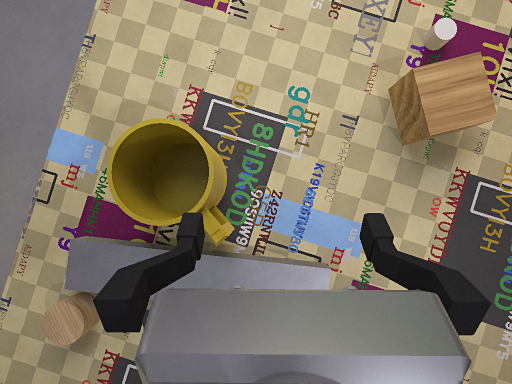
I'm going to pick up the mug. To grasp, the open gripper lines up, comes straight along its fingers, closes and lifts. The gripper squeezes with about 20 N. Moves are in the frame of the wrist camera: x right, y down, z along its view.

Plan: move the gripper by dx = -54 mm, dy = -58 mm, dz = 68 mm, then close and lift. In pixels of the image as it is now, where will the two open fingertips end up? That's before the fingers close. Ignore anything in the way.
[136, 127] and [247, 127]

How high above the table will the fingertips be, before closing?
109 mm

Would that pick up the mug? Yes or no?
No

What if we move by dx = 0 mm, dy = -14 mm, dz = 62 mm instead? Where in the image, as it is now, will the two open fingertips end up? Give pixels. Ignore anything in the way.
[218, 194] and [332, 195]

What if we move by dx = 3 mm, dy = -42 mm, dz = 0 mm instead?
[209, 135] and [366, 135]
